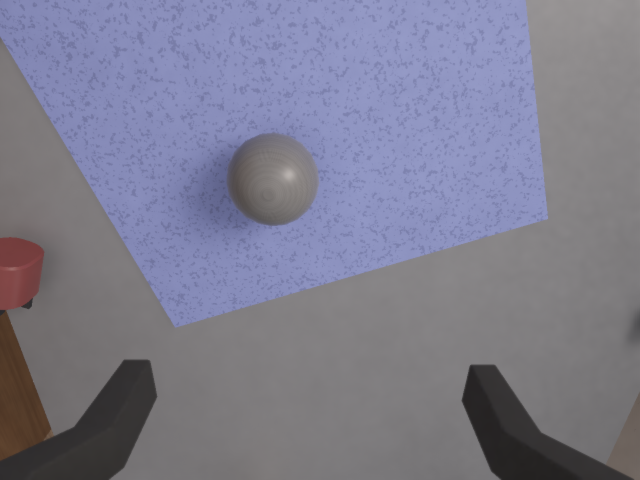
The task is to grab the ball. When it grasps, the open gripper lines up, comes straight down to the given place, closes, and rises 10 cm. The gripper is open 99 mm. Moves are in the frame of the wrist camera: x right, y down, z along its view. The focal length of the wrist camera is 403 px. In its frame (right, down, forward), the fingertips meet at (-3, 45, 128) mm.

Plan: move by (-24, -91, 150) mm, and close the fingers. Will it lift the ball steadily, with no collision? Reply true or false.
true
